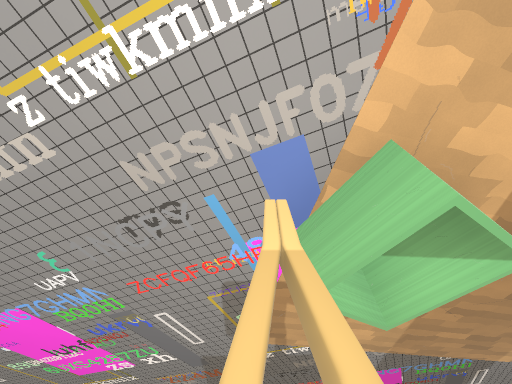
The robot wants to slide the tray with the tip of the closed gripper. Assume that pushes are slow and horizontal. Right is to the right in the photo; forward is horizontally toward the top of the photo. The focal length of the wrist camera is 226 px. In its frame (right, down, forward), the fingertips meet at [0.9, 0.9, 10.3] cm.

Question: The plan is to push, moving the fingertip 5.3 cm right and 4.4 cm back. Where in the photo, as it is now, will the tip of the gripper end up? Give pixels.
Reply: [364, 268]

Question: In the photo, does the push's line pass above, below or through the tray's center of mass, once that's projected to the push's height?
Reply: Below it

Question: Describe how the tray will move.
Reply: It slides, and turns counterclockwise by about 15° (seen from above).

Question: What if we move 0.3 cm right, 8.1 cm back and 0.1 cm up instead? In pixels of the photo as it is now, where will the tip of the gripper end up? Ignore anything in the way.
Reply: [273, 303]
